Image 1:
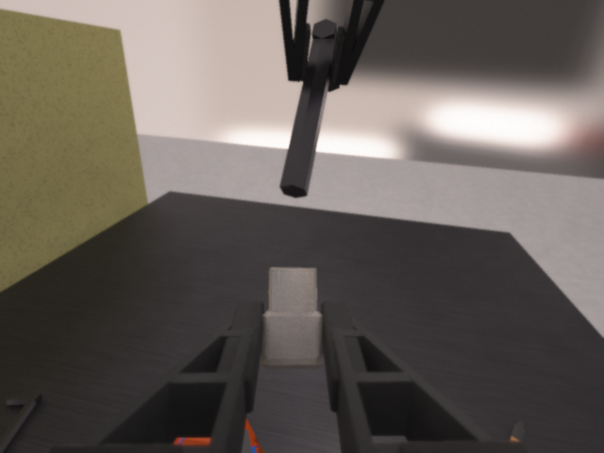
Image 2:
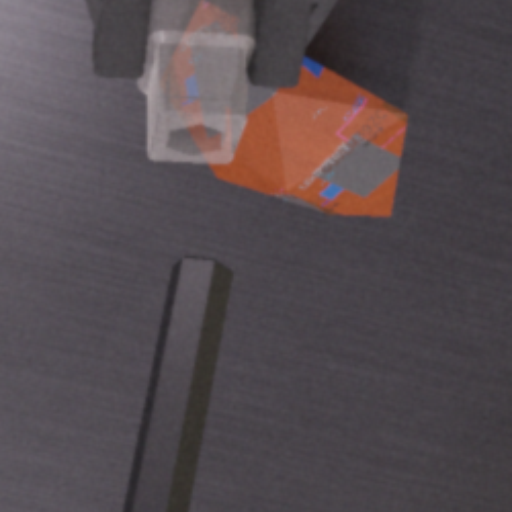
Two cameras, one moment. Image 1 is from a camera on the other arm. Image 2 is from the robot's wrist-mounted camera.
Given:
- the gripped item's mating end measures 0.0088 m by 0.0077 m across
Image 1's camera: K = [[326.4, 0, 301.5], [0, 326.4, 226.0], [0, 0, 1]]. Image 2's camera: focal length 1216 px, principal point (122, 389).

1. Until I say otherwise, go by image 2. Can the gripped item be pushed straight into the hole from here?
Not yet. Swing the gripped item's back end 11° right and 3° towards the camera, pivoting on its leading end. Turn it 12° counterclockwise, as seen from its back end. Shift the gripped item 1 mm left and 4 mm away from the camera. Then slide it straight in.
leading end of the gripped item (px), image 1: (293, 192)
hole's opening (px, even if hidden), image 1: (293, 269)
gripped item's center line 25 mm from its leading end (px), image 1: (308, 121)
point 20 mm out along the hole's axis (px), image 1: (293, 204)
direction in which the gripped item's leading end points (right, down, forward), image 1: [-0.18, 0.94, -0.30]
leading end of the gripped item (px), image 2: (203, 265)
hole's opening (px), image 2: (196, 140)
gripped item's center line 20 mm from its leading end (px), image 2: (176, 401)
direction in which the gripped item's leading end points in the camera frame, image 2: [0.20, -0.95, 0.23]
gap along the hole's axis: 22 mm
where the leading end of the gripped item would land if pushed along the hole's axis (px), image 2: (201, 125)
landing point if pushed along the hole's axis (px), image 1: (292, 268)

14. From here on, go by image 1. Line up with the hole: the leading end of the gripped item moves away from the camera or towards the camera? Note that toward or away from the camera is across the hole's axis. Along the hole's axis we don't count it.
away
